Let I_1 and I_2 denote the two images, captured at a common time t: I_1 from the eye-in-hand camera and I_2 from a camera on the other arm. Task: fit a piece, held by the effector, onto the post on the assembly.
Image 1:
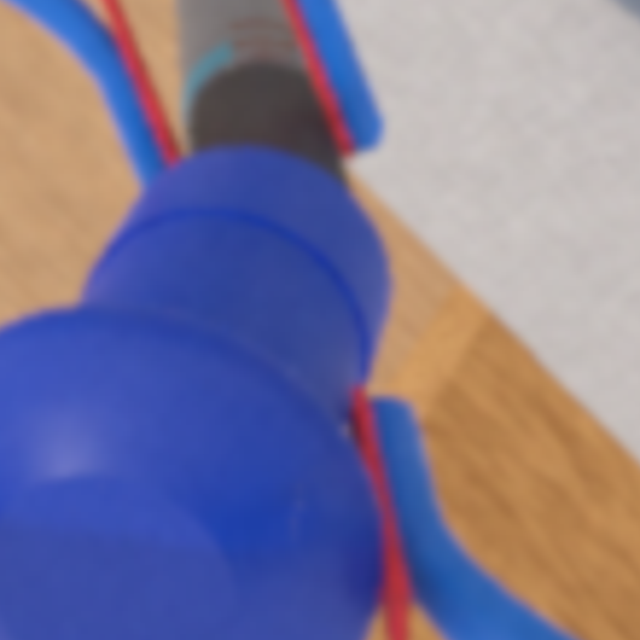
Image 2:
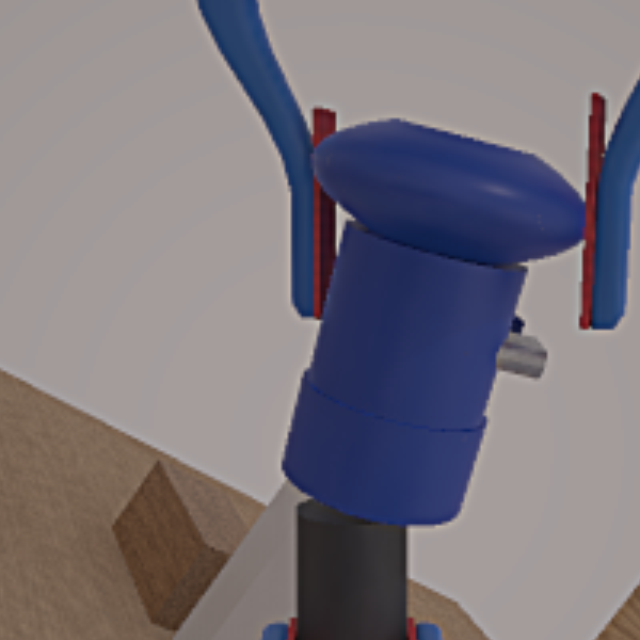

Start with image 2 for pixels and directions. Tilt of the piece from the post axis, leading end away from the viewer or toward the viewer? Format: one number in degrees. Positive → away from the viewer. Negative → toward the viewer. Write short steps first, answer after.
If it were straight, the piece would be seen about 75° from end-on
It's seen about 70° from end-on
Its back end leans 75 - 70 = 5° toward the viewer, so its leading end points away from the viewer
Answer: 5
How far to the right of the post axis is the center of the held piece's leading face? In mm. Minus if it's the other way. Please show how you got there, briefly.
Leading end at [371, 486], post at [351, 508]
Gap along the axis ≈ 3.7 mm
Pushed straight on, it lands at [370, 510]
Its miss has a component of 18.9 px to the right
Scale that way ≈ 6.63 px/mm
Offset = 18.9 / 6.63 = 2.9 mm
Answer: 2.9
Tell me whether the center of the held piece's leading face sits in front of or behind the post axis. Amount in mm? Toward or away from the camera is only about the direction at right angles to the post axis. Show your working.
Image 2: leading end at [371, 486], post at [351, 508]
Image 1: leading end at [253, 274], post at [280, 253]
Let g be the gap along the axis, d the offset away from image 2's camera, and s the offset to the right in image 2
s ≈ 2.9 mm
In image 2 it looks 3.3 mm out along the axis: 0.96 g + 0.27 d = 3.3
In image 1 it looks 1.6 mm out along the axis: 0.46 g + 0.87 d + 0.19 s = 1.6
Solving: g = 3.6 mm, d = -0.7 mm
Answer: 0.7 mm in front
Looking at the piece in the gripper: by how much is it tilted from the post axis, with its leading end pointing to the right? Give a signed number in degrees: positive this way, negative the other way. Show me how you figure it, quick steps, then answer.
Leading end at [371, 486]
50 mm back along its center line: [462, 147]
If it were straight, that would be at [372, 137]
The difference has a component of 88.5 px to the right
At about 7.32 px/mm, that's 88.5 / 7.32 = 12.1 mm
Its back end leans asin(12.1 / 50) = 14° that way, so its leading end points to the left
Answer: -14
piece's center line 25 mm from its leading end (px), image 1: [194, 404]
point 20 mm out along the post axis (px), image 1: [296, 355]
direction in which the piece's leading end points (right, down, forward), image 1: [0.25, -0.34, 0.91]
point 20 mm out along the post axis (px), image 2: [351, 377]
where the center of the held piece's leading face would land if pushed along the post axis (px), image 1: [251, 256]
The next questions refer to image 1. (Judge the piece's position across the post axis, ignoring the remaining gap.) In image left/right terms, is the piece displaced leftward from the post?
Yes
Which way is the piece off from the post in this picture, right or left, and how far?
Left, 3.0 mm
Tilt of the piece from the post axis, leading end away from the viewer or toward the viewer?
away
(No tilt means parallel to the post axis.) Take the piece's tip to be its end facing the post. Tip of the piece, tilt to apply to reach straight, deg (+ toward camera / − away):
3°
